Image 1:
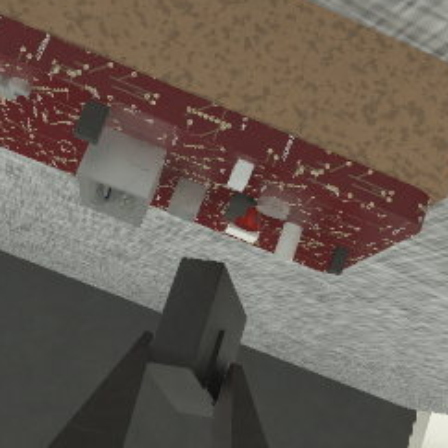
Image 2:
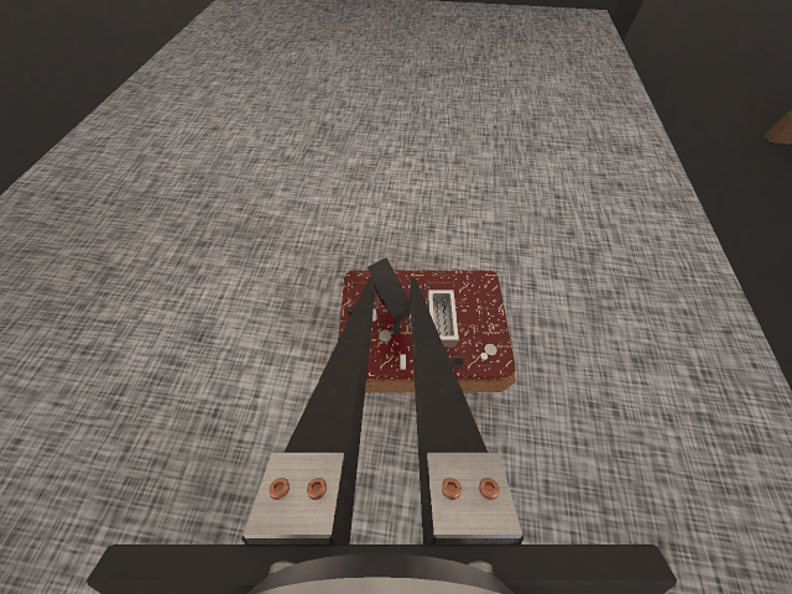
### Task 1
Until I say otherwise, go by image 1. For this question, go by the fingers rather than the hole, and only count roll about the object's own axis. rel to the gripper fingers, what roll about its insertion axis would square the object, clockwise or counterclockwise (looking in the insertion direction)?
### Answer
clockwise
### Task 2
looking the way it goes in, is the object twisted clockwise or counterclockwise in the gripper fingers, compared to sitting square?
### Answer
counterclockwise
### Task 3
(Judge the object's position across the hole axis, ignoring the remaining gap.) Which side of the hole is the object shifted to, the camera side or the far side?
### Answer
The far side, 5.9 mm.
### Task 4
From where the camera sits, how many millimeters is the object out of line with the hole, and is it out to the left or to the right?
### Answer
30.7 mm, to the right
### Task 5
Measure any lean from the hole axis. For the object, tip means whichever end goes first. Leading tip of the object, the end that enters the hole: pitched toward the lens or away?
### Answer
Away
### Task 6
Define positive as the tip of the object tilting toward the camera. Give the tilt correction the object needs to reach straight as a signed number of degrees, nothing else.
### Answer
17
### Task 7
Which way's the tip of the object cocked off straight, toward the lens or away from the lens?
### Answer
Away
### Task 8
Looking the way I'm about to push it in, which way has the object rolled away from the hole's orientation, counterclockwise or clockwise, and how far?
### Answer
Counterclockwise, 27°.
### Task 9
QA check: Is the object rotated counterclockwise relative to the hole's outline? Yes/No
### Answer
Yes
